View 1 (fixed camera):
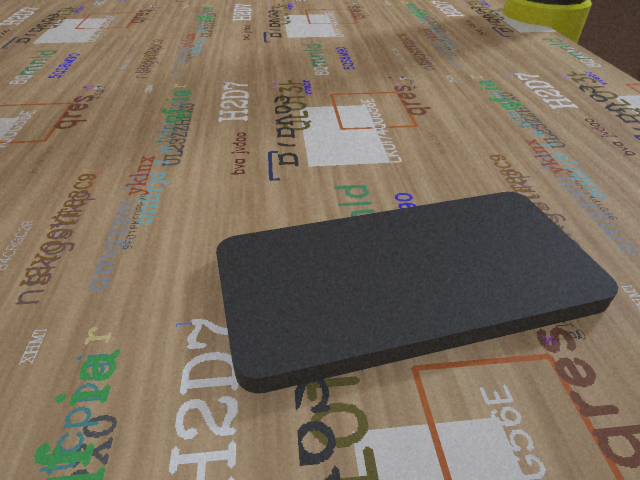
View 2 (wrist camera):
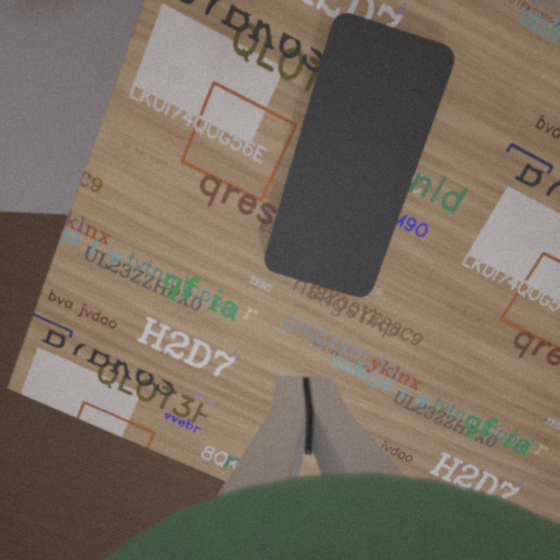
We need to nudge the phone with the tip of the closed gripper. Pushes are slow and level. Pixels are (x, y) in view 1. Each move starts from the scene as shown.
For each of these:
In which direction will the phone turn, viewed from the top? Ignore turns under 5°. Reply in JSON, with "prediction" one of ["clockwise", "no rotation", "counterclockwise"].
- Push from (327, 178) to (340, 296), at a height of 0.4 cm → {"prediction": "counterclockwise"}
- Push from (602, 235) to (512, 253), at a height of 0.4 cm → {"prediction": "no rotation"}
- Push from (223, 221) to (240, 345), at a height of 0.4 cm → {"prediction": "counterclockwise"}
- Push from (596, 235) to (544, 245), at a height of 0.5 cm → {"prediction": "no rotation"}
